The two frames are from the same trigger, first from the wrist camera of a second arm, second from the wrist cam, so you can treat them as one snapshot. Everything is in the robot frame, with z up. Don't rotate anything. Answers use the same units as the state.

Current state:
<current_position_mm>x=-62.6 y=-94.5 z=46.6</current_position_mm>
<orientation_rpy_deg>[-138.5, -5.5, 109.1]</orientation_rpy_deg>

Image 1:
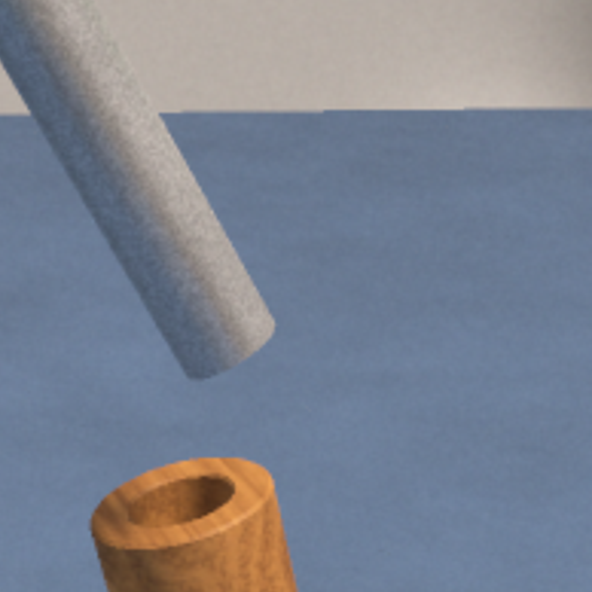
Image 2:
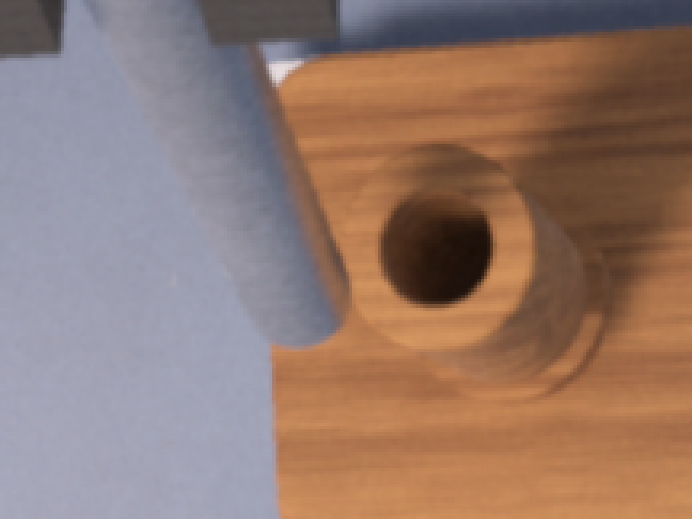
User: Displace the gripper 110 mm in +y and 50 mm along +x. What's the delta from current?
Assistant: x=50.0 y=110.0 z=0.0
